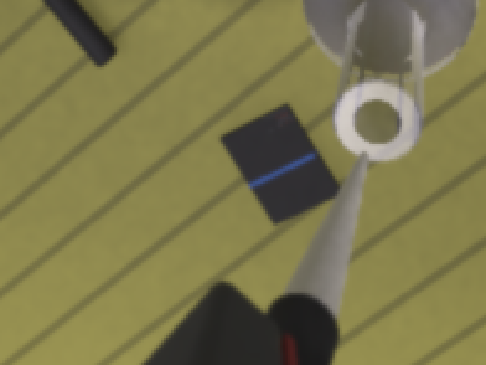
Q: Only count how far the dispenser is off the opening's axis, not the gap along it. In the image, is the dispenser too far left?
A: Yes
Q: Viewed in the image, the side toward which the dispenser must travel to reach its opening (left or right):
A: Right
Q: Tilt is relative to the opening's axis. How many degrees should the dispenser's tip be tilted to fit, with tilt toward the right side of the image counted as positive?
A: -7°
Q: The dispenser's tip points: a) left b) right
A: b
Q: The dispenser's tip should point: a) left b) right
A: a
